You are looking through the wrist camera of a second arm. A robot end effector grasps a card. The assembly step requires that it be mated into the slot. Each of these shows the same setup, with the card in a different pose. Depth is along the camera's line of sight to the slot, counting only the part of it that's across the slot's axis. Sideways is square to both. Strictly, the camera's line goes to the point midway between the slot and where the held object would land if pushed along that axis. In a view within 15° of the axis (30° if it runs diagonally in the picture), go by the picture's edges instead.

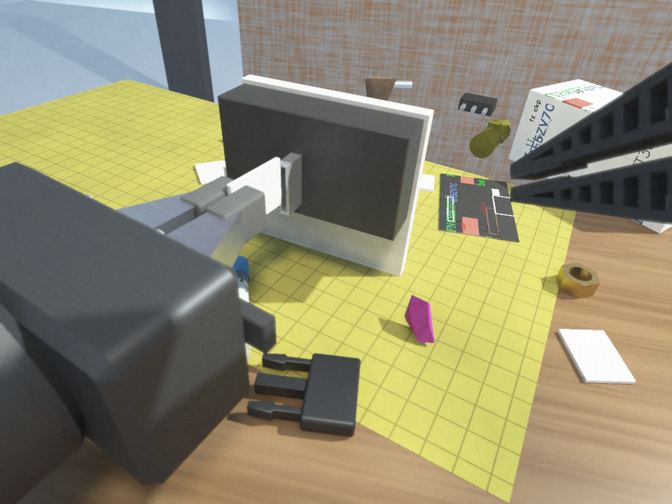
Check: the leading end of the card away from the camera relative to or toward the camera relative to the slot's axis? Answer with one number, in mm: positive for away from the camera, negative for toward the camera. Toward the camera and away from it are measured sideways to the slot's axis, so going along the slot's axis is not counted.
-5
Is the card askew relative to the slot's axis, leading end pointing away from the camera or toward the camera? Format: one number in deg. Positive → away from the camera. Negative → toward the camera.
-6
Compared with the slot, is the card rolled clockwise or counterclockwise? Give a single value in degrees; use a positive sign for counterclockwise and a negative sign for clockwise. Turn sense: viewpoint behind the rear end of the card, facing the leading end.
0
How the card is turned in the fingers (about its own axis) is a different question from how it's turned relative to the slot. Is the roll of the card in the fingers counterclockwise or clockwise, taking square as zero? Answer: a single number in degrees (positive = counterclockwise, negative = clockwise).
0
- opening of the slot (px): (282, 191)

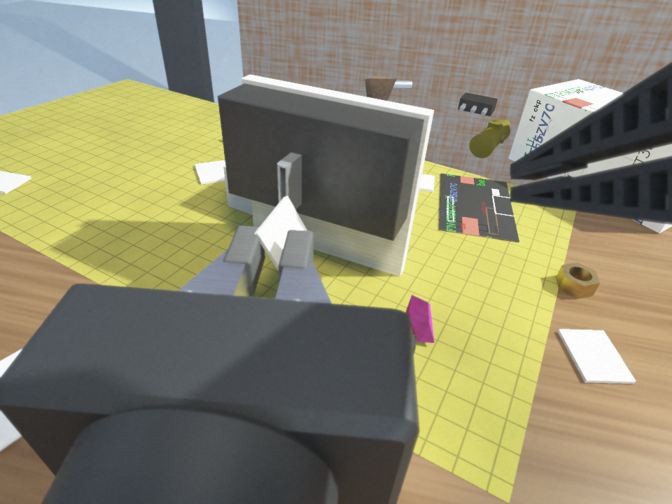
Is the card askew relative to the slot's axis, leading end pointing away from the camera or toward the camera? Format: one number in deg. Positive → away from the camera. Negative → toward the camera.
4
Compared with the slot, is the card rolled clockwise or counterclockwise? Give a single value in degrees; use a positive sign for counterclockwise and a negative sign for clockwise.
30
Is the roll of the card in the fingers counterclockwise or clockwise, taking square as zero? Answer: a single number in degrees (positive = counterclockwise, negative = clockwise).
30
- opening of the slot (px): (282, 191)

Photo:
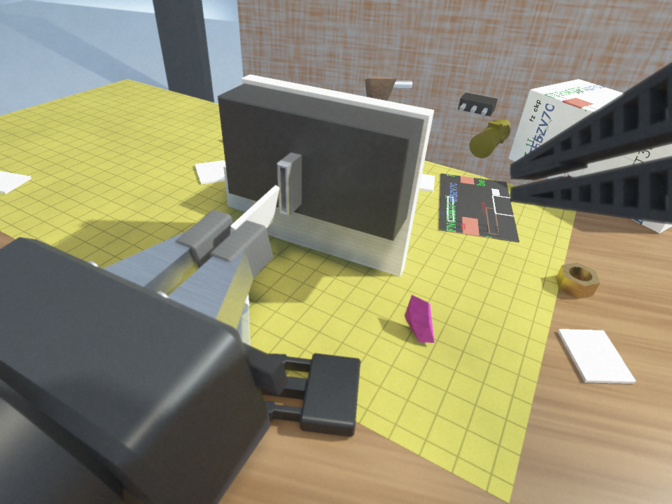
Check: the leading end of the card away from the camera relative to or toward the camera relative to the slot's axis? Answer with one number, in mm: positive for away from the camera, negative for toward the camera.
2
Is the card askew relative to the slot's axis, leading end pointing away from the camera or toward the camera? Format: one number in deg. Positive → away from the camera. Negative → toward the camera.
-9
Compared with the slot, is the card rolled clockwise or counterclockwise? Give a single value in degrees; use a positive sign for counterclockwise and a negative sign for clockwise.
-16
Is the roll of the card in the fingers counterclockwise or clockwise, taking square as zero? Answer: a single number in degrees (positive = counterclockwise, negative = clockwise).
-21
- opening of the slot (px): (282, 191)

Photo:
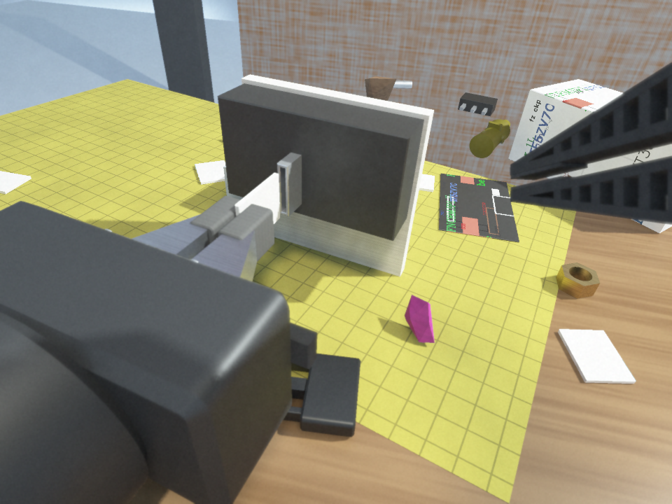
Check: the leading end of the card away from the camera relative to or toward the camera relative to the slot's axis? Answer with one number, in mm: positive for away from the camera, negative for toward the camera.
0
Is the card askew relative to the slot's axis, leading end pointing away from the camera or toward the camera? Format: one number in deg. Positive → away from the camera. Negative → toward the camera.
0
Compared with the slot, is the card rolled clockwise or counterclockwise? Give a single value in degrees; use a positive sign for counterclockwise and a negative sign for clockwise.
0
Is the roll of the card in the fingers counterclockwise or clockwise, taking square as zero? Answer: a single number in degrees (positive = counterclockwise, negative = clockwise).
0
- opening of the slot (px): (282, 191)

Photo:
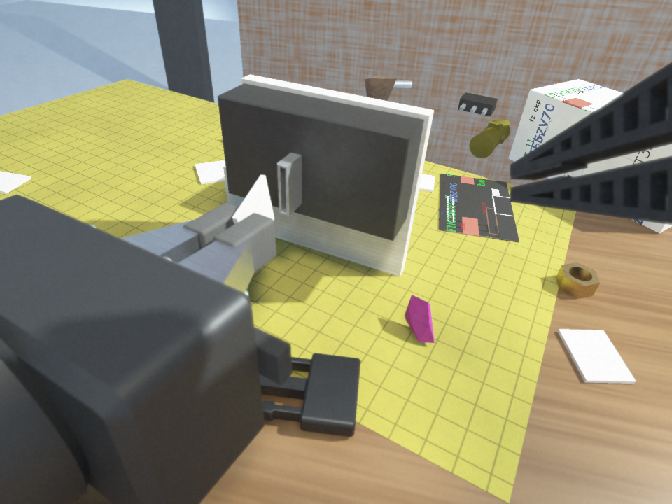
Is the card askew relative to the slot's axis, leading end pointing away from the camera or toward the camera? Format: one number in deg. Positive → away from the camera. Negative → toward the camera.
4
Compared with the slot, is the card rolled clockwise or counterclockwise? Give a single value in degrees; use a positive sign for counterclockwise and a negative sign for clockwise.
6
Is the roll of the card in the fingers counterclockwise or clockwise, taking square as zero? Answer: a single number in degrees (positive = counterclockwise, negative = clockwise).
1
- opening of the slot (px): (282, 191)

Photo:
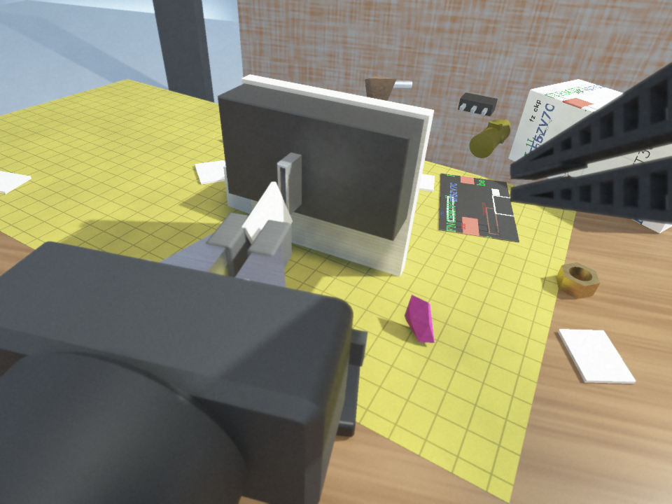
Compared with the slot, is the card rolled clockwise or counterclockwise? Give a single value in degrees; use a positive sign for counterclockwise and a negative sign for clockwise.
16
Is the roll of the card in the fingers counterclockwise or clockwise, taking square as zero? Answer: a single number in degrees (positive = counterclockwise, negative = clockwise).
17
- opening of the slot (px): (282, 191)

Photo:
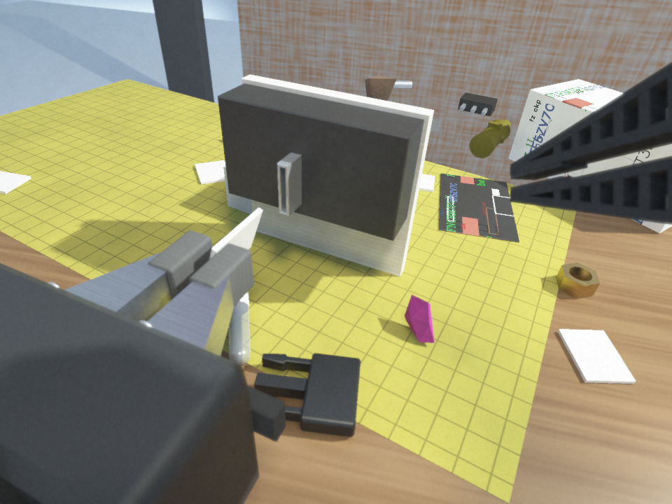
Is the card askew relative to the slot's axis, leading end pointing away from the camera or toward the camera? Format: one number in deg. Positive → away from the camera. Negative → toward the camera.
-1
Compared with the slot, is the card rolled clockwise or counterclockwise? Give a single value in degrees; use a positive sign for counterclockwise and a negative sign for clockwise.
-19
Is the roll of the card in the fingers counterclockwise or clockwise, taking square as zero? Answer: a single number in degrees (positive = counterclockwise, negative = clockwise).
-19
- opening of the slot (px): (282, 191)

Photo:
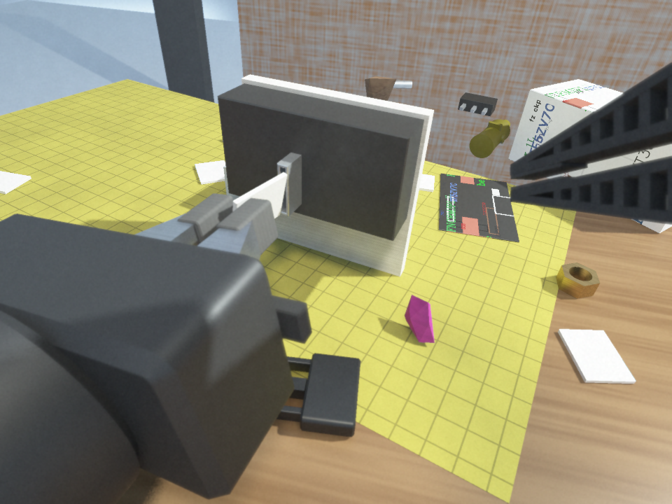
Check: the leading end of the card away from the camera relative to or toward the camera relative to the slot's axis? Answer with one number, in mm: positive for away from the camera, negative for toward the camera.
-4
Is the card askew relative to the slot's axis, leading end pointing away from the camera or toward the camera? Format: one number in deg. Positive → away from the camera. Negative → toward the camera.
-6
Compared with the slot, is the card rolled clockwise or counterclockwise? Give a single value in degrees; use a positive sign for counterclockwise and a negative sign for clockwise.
-12
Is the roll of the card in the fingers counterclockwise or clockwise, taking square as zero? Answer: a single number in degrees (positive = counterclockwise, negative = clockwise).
-22
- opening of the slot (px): (282, 191)
